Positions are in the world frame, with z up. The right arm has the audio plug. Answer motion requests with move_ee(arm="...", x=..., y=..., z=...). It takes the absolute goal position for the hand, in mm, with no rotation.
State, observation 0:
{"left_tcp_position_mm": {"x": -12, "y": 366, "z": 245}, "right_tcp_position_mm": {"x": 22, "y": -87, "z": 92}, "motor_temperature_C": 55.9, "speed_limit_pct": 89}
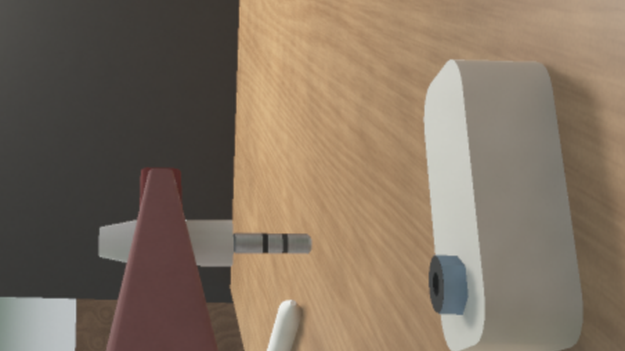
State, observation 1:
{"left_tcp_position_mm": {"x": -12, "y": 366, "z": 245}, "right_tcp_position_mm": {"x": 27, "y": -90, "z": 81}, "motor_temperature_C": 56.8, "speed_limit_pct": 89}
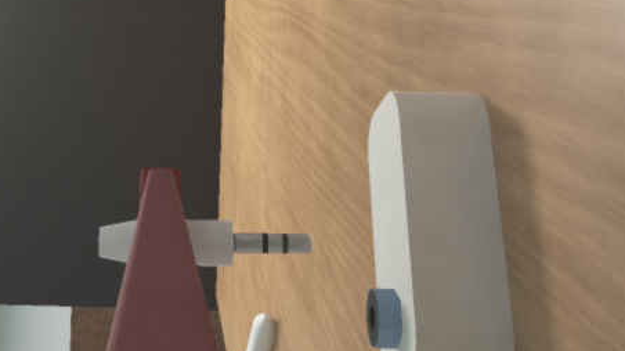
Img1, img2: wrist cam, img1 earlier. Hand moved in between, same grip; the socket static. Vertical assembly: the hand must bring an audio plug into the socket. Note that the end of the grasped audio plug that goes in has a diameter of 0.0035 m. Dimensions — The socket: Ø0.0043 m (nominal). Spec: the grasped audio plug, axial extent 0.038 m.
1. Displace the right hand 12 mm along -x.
move_ee(arm="right", x=15, y=-90, z=81)
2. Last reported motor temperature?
56.8 C
